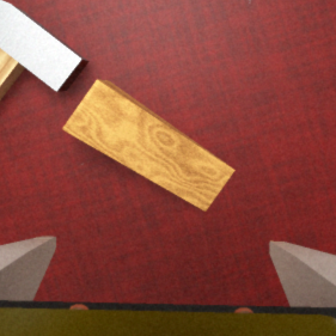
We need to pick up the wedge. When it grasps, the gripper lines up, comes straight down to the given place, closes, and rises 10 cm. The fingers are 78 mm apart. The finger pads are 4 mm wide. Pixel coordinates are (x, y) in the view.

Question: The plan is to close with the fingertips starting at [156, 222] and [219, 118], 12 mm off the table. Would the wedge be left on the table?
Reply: No.
